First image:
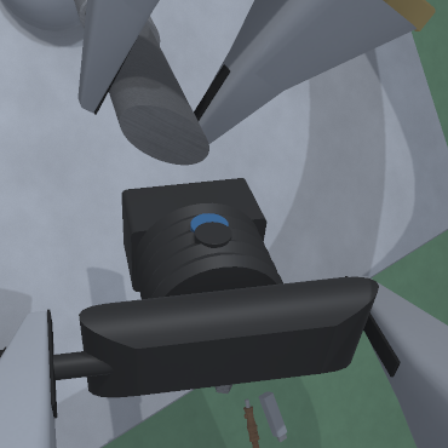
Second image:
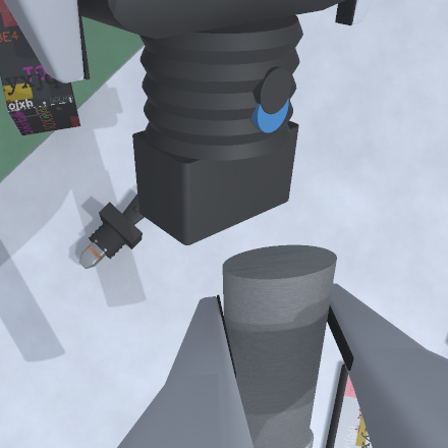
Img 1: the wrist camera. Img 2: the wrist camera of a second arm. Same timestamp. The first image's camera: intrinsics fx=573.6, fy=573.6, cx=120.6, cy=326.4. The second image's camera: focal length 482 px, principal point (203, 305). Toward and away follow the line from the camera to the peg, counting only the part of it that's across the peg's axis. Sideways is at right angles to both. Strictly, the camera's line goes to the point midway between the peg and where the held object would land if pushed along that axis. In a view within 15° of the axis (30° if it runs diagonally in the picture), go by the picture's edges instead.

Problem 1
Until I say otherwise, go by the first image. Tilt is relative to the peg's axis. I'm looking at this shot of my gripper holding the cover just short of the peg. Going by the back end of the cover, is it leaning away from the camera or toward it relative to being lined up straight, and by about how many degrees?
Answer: Toward the camera, 3°

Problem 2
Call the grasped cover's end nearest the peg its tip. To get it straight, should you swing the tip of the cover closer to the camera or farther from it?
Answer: closer

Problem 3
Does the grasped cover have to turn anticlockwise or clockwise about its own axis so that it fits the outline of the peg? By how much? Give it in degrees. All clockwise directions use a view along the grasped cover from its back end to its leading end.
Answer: Clockwise, 33°

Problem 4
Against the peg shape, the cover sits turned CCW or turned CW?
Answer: CCW

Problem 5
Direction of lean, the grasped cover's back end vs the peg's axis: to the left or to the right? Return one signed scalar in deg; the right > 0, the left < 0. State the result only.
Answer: -1

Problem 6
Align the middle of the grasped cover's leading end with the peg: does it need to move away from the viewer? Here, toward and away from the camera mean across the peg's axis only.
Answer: No
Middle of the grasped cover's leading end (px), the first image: (182, 213)
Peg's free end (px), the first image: (165, 136)
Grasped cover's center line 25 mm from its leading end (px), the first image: (204, 276)
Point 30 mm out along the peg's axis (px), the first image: (196, 209)
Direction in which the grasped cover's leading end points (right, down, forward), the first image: [-0.12, -0.71, 0.70]
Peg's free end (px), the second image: (279, 261)
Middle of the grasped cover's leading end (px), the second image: (215, 206)
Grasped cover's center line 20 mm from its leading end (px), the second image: (218, 119)
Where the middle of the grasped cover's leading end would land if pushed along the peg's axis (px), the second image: (216, 235)
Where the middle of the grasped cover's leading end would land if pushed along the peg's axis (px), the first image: (175, 196)

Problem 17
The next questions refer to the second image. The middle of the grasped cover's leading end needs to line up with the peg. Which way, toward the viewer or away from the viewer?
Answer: Toward
